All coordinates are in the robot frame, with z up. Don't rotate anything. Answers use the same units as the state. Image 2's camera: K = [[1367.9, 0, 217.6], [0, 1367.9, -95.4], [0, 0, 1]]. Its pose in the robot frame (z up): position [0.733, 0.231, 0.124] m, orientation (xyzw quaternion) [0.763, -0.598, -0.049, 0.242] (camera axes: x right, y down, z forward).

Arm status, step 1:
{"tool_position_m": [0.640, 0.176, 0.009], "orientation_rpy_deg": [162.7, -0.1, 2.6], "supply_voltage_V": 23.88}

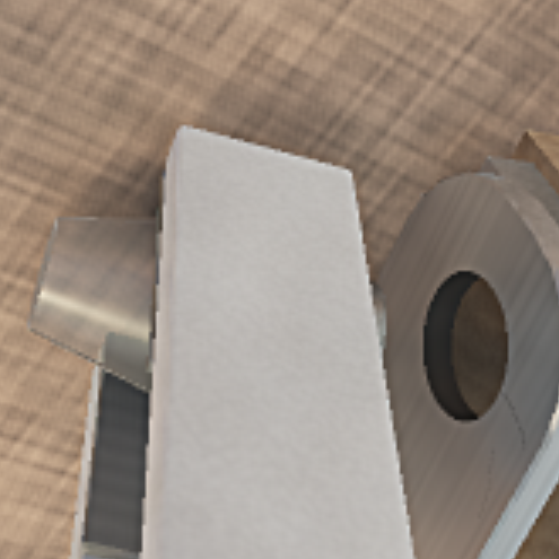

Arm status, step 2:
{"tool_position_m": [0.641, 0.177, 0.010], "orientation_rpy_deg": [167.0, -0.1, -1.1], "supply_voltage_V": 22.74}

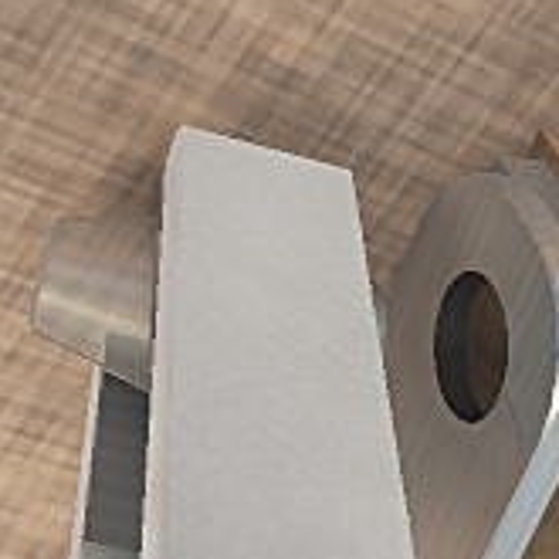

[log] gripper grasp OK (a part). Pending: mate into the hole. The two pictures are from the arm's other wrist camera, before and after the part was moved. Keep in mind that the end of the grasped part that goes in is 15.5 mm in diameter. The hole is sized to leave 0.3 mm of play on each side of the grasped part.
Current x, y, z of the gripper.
[0.641, 0.177, 0.010]
